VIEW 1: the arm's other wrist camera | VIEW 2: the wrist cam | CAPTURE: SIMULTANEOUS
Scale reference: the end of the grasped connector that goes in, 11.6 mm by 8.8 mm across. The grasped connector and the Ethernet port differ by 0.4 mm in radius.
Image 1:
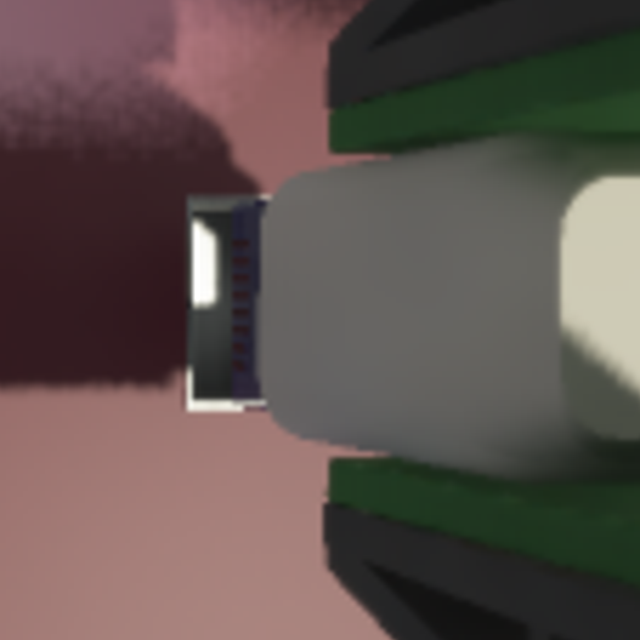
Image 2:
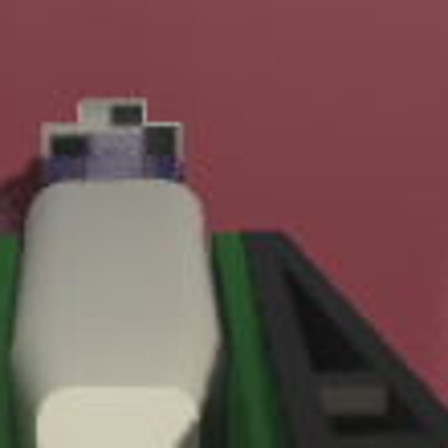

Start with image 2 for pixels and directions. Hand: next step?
It's lined up and straight, so guide it straight in.
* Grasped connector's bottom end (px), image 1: (284, 305)
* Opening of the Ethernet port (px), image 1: (248, 302)
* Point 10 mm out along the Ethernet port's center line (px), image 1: (294, 302)
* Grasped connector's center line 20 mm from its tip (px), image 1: (396, 305)
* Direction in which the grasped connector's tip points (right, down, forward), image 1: [-0.19, 0.00, 0.98]
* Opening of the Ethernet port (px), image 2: (112, 163)
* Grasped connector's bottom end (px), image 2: (114, 191)
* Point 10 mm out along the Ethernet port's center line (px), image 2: (113, 196)
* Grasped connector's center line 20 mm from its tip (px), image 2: (115, 270)
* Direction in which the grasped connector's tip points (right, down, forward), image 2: [0.03, -0.28, 0.96]
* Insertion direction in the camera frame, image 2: [0.03, -0.27, 0.96]
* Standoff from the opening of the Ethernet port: 8 mm
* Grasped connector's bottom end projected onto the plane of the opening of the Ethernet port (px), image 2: (113, 164)
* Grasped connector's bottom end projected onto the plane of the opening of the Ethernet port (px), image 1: (247, 304)
